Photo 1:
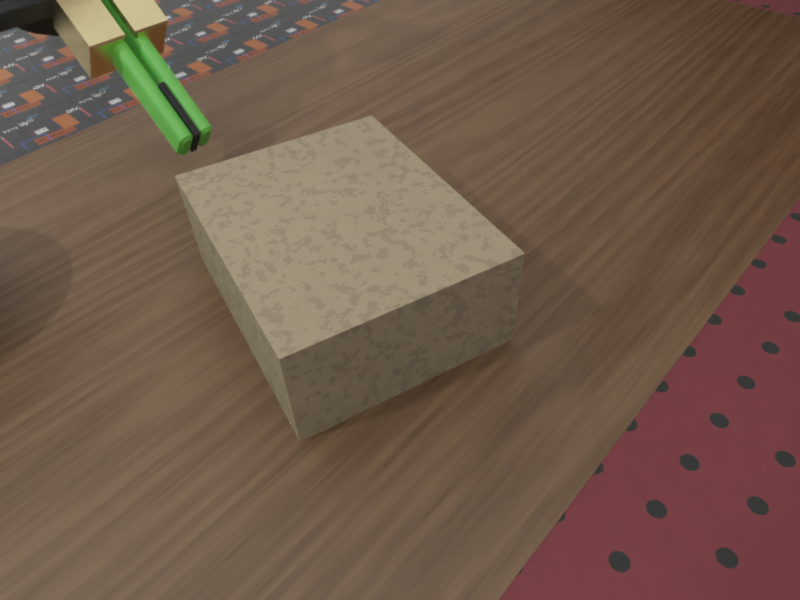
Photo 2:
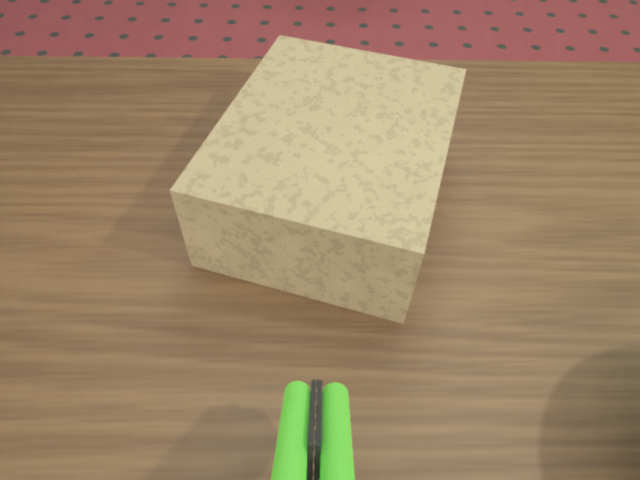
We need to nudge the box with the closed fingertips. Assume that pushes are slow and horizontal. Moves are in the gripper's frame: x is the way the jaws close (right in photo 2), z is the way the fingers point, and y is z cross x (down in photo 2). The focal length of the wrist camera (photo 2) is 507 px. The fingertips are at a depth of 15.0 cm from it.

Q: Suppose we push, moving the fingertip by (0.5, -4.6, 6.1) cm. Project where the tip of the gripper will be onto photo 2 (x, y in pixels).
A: (335, 214)

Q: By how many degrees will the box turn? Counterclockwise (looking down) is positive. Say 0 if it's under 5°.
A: 0

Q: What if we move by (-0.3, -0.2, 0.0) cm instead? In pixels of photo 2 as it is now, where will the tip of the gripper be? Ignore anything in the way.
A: (305, 399)

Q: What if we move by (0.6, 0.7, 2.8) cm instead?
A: (334, 379)

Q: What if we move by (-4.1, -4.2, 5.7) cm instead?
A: (216, 222)

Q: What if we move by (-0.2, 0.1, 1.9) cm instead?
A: (310, 377)

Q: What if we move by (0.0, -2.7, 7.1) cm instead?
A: (321, 256)

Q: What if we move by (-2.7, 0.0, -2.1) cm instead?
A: (209, 445)

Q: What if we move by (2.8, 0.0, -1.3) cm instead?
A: (419, 435)
